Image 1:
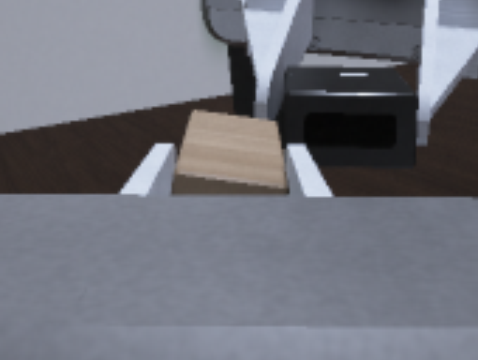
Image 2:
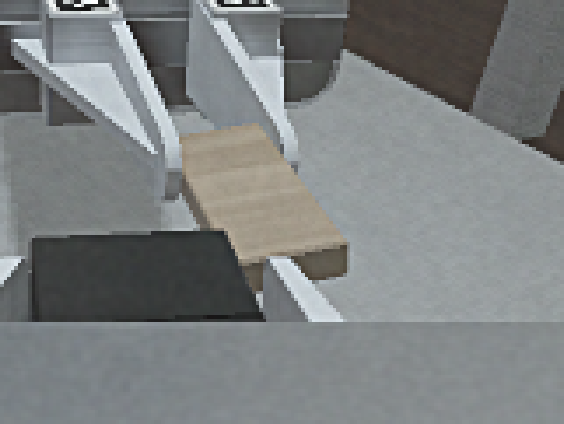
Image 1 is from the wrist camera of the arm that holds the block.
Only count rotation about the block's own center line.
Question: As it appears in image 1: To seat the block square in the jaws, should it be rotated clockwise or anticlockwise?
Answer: anticlockwise
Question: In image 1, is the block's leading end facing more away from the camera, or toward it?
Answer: away
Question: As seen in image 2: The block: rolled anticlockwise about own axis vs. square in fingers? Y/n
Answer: yes
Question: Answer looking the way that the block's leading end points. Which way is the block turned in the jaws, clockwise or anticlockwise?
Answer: clockwise
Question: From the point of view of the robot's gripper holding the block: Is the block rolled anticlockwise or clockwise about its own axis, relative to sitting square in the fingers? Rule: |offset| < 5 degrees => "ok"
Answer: clockwise
